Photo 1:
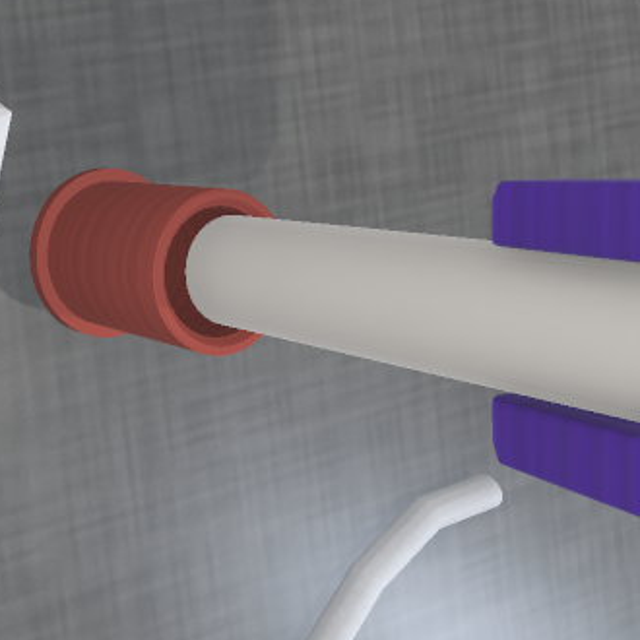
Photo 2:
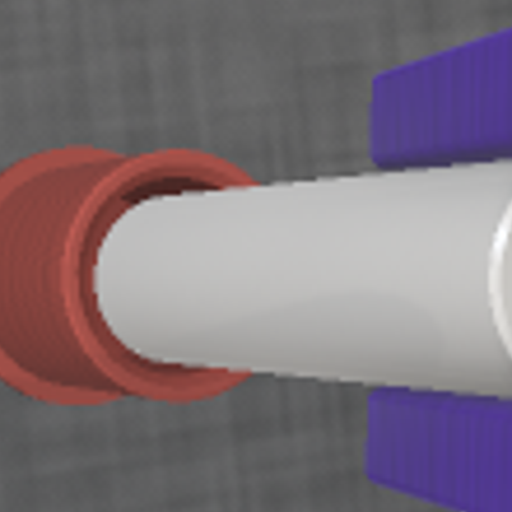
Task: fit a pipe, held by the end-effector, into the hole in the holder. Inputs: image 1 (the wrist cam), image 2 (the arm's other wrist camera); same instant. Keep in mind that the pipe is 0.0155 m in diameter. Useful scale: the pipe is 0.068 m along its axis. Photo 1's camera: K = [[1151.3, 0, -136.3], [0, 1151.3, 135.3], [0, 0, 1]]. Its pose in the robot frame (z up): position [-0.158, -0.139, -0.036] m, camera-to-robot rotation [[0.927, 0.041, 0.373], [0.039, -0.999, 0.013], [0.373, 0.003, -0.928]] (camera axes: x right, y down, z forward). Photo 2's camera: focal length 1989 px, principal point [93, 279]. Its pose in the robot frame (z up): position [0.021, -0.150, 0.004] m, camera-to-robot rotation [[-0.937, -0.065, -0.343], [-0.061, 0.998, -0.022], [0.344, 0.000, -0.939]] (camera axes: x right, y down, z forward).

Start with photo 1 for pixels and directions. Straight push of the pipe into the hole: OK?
Yes. It's lined up and straight, so slide it straight in.
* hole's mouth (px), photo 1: [224, 272]
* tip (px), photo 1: [230, 269]
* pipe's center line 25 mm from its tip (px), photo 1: [369, 292]
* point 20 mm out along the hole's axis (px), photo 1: [330, 290]
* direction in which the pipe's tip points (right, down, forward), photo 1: [-0.37, 0.00, 0.93]
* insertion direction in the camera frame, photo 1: [-0.37, 0.00, 0.93]
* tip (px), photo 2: [173, 279]
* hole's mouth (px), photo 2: [183, 275]
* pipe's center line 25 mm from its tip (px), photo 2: [291, 279]
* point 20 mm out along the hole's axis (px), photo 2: [275, 275]
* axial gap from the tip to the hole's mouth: 0.1 mm
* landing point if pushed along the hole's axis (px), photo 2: [172, 279]
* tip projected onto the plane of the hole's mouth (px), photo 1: [230, 269]
